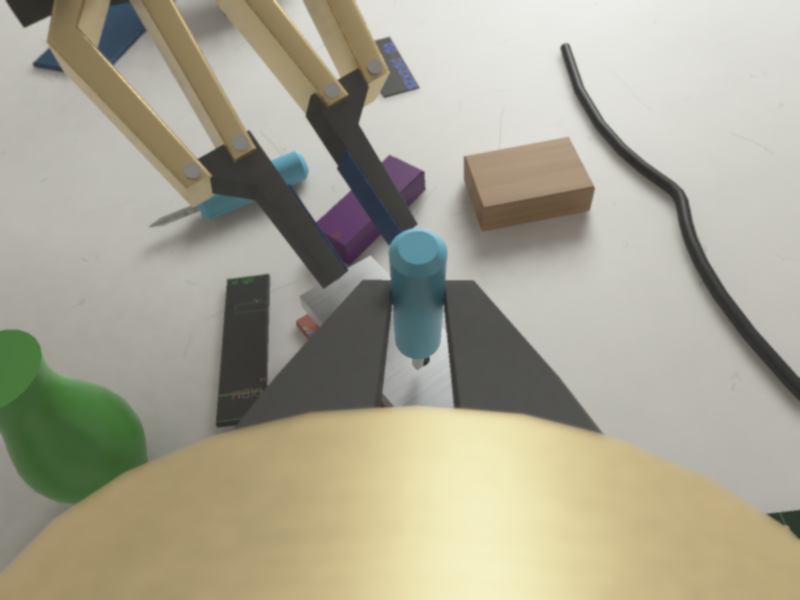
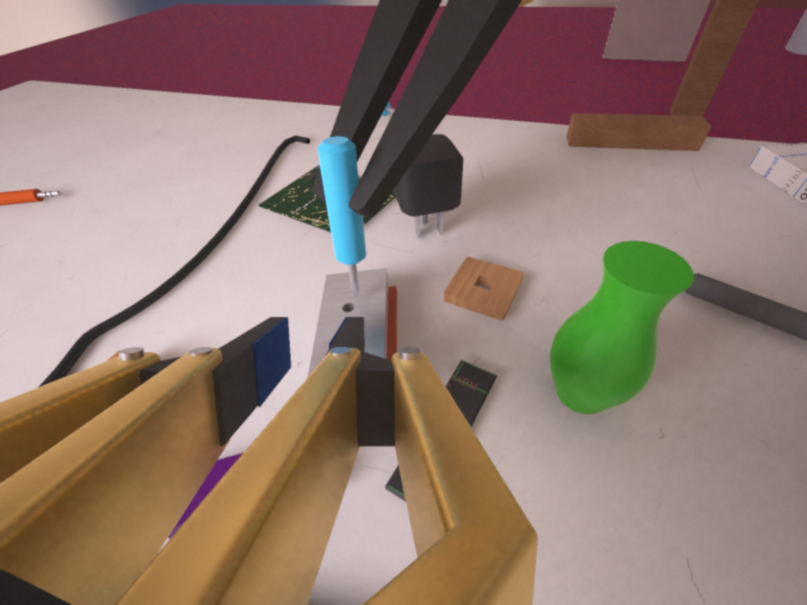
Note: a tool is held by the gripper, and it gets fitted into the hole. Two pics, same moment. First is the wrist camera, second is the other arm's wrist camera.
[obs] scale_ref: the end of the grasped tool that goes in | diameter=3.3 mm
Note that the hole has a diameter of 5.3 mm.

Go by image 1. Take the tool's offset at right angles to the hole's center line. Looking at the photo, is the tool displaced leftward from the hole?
Yes
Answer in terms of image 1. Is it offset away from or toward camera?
Toward
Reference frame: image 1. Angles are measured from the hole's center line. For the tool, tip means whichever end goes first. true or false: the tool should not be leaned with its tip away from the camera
true
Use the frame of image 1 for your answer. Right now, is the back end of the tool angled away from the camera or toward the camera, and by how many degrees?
Toward the camera, 9 degrees
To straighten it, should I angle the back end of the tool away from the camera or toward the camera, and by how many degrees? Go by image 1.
Away from the camera, 9 degrees
